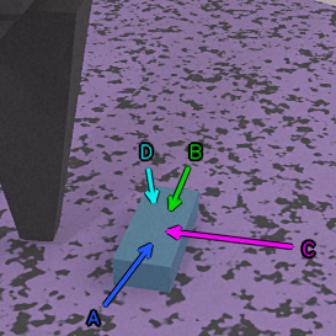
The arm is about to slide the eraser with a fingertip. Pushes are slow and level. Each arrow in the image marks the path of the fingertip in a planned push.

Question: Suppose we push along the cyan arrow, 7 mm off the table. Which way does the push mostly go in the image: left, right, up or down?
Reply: down

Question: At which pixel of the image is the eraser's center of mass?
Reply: (158, 235)

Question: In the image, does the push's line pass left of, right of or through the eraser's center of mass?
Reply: Through it

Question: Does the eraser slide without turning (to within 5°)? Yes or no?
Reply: Yes
